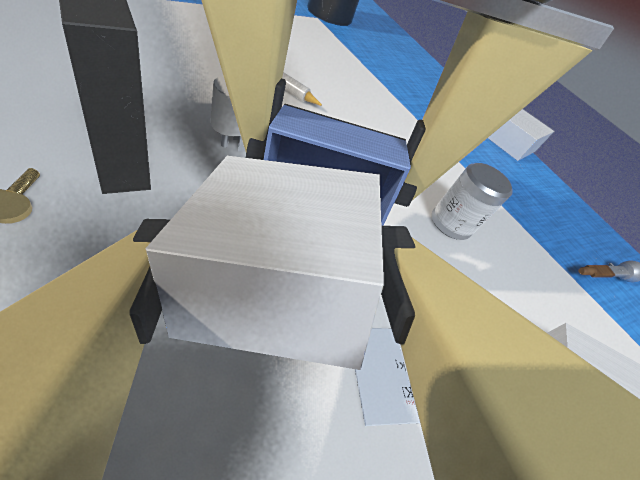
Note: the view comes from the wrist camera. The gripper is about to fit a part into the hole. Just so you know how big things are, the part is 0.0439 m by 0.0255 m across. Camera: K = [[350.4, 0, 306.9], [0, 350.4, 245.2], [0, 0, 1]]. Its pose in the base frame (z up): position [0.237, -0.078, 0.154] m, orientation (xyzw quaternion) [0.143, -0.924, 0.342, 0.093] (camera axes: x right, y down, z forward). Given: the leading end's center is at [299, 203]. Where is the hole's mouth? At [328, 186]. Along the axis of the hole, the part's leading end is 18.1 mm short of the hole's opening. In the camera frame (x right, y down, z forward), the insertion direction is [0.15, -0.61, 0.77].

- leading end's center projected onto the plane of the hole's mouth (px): [308, 176]
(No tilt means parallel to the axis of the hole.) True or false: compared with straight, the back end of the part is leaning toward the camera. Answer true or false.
true
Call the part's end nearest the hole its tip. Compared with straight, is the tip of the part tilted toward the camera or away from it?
The tip is tilted 2° away from the camera.
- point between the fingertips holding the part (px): [278, 237]
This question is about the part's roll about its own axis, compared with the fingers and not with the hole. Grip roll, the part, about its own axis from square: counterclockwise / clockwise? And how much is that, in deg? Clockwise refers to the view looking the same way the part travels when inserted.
0°
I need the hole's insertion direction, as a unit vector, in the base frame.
[0.00, -0.99, -0.17]
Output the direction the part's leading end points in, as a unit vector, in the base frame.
[-0.01, -0.98, -0.21]
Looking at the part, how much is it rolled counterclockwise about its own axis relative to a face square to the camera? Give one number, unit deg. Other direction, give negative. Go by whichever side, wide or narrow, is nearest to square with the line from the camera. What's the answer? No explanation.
13
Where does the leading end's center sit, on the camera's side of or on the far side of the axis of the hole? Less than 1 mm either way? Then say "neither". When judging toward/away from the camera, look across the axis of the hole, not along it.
camera's side
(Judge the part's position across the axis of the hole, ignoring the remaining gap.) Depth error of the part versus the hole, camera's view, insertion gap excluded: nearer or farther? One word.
nearer
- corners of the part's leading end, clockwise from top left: [227, 155], [379, 174], [364, 246], [232, 228]
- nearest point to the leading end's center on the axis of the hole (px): [321, 214]
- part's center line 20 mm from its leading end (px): [286, 240]
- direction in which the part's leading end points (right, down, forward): [0.15, -0.58, 0.80]
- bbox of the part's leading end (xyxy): [227, 155, 379, 246]
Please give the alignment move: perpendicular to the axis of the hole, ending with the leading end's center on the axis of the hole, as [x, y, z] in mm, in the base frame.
[-7.6, 0.2, -1.0]
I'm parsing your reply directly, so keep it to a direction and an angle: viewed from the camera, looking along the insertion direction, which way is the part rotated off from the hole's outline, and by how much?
counterclockwise 10°
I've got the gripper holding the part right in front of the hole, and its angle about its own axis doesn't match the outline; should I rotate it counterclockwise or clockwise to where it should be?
Rotate it 10° clockwise.
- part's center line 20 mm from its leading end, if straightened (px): [286, 243]
